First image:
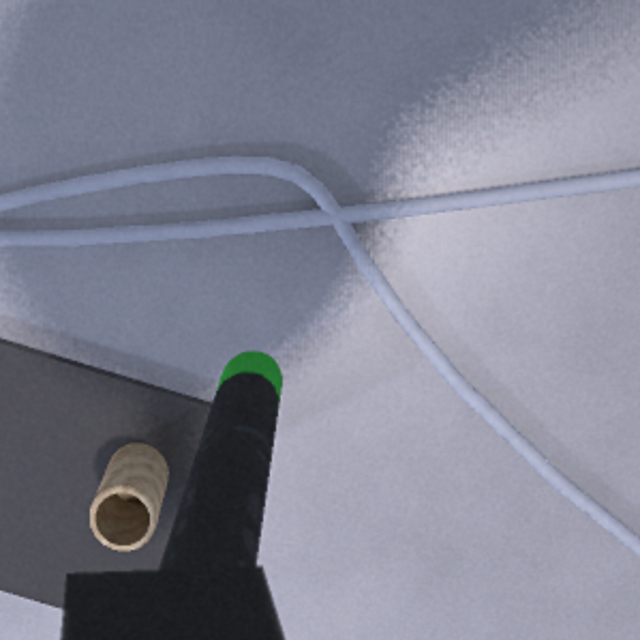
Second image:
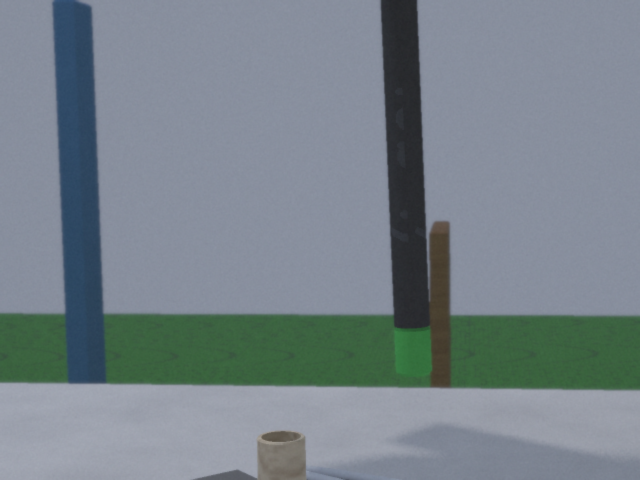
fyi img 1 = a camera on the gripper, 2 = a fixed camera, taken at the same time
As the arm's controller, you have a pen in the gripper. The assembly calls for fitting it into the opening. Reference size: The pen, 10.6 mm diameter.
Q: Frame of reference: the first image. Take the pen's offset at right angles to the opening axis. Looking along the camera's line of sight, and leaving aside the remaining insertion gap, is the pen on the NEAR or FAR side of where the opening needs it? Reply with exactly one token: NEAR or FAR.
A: NEAR
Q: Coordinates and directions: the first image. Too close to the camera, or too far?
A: Too close.
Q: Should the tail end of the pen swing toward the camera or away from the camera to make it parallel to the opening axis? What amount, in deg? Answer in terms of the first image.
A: 0 deg
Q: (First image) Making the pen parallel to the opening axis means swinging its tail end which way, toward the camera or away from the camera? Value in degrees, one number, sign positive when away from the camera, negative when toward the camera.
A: 0
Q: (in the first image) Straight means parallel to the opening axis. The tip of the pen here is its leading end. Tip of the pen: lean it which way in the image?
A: Left
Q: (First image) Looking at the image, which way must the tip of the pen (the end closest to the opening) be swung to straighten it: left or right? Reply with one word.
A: left
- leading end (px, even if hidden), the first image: (251, 381)
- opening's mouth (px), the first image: (122, 519)
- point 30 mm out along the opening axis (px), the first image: (101, 582)
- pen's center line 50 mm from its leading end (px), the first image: (227, 485)
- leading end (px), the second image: (414, 374)
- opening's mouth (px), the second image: (281, 436)
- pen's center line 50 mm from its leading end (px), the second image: (407, 204)
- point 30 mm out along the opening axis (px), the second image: (278, 333)
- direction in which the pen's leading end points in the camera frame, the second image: [0.05, 1.00, 0.08]
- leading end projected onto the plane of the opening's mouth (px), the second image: (414, 425)
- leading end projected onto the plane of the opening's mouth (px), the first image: (253, 358)
